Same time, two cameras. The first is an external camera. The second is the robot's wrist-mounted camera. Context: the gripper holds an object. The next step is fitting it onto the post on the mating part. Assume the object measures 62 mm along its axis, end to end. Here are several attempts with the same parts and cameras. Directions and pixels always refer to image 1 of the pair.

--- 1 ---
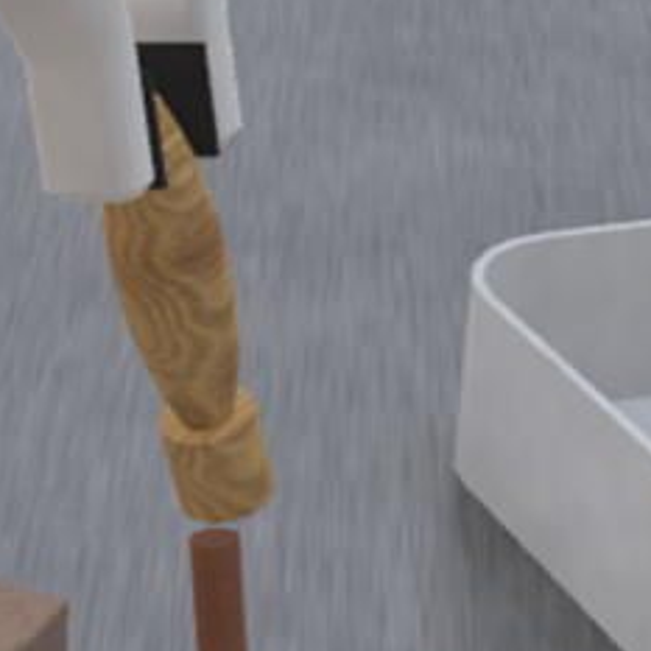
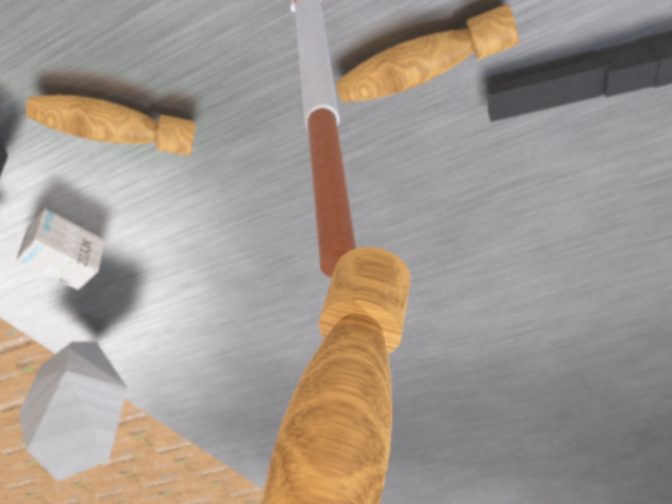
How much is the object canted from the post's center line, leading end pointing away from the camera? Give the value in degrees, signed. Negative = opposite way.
13
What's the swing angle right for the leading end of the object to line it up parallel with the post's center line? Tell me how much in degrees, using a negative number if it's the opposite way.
-8
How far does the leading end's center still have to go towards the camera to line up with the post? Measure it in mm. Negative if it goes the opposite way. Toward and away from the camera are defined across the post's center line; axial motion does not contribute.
5.1
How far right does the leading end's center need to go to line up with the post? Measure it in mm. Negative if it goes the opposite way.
-2.2
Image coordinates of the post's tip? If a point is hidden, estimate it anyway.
[214, 538]
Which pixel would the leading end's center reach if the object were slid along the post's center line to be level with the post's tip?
[229, 522]

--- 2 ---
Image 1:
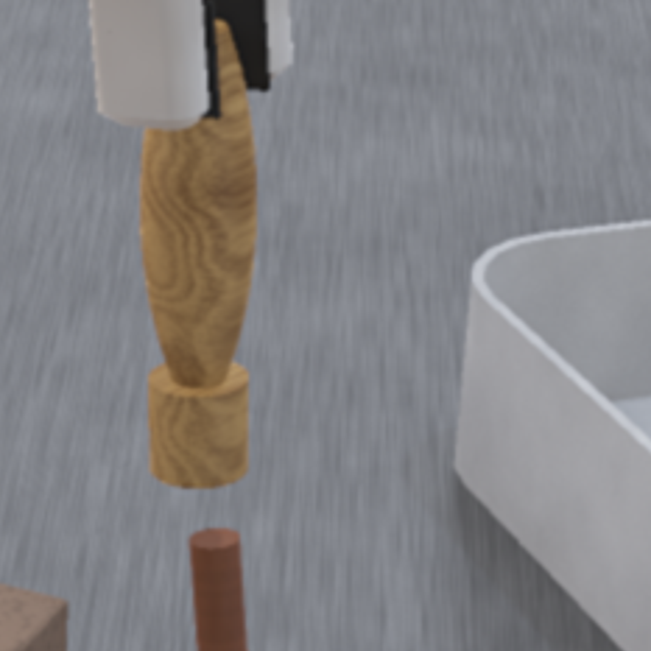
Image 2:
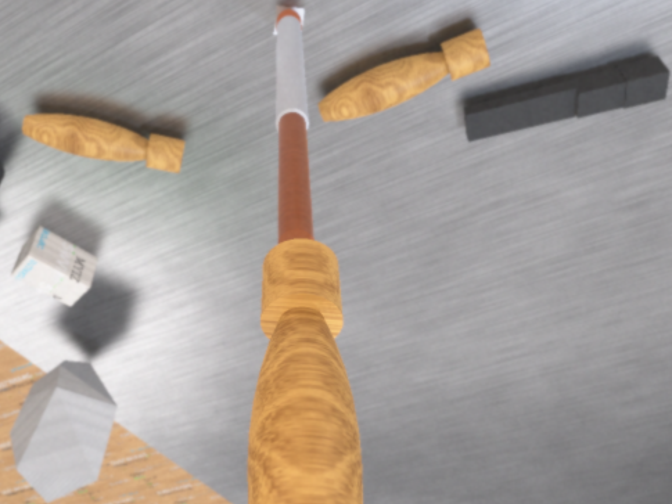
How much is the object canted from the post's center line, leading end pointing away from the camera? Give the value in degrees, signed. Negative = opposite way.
3
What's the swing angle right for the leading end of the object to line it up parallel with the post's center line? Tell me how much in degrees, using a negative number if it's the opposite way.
4
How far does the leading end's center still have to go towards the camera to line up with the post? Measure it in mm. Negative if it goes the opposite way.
1.6
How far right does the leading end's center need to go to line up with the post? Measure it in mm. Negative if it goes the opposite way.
1.5
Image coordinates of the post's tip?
[214, 538]
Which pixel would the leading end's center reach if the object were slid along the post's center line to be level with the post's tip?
[203, 534]
